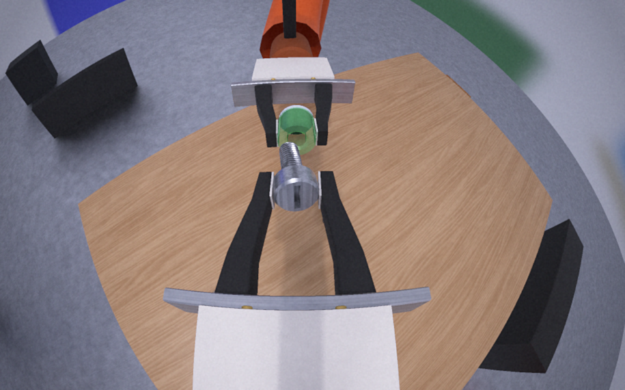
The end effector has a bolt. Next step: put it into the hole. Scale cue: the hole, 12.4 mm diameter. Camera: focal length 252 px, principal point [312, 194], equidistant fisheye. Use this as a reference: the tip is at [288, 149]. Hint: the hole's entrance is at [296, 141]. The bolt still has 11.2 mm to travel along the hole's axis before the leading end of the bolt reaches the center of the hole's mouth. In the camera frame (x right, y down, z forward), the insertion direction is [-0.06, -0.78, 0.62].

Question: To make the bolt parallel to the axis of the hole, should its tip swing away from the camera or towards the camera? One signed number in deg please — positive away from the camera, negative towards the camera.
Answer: -6.6

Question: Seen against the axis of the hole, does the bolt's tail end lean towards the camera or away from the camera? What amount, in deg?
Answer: Towards, 6.6 degrees

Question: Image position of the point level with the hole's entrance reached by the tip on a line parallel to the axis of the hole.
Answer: [288, 138]

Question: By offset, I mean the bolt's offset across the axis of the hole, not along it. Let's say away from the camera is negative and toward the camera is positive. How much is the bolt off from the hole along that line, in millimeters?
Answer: +3 mm

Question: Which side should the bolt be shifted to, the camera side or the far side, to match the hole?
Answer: The far side, 3 mm.

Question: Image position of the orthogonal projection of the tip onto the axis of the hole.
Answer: [297, 152]

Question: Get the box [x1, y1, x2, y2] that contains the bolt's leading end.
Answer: [279, 141, 298, 157]

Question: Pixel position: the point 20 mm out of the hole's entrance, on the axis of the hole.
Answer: [297, 162]

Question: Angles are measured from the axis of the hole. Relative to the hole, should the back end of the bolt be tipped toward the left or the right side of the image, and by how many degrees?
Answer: Toward the left side, 6.0 degrees

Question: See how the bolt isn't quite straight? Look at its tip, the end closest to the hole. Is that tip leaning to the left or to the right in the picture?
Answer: Left
